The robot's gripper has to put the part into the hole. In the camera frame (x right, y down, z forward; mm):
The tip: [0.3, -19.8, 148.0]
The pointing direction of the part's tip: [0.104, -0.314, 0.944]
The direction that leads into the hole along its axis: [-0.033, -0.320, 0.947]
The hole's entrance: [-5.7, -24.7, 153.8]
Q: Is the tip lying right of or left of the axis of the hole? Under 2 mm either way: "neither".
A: right
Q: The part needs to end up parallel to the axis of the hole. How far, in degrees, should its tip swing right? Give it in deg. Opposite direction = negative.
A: -7.8
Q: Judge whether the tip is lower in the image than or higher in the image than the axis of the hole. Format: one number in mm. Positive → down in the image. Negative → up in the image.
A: 2.8
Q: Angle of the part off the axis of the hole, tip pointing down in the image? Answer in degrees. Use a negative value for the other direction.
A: 0.2
